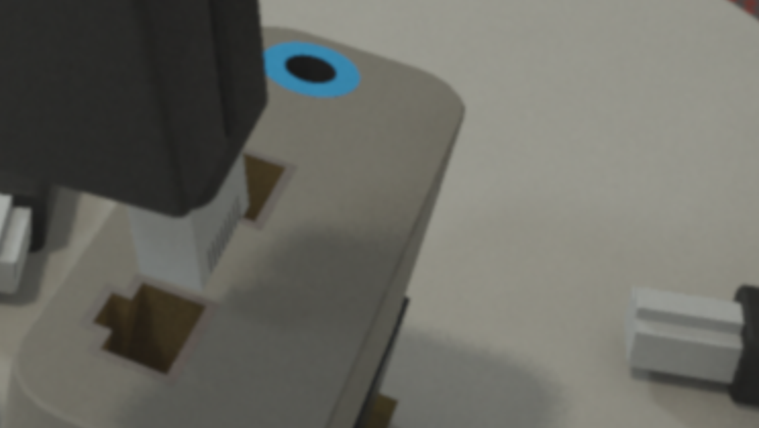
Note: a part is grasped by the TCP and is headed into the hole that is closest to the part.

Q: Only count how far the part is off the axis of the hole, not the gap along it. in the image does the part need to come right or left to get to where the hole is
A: left

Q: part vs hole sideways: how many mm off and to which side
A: 2 mm, right

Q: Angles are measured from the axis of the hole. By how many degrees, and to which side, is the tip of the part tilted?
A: 14° to the right

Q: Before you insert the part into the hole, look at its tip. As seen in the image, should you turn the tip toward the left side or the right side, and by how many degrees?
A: The left side, 14 degrees

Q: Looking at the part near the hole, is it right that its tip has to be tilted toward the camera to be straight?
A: Yes

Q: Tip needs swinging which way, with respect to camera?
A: Toward the camera.

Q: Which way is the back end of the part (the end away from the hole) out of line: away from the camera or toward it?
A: Toward it

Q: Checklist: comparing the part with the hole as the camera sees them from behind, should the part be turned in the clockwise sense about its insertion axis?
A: No
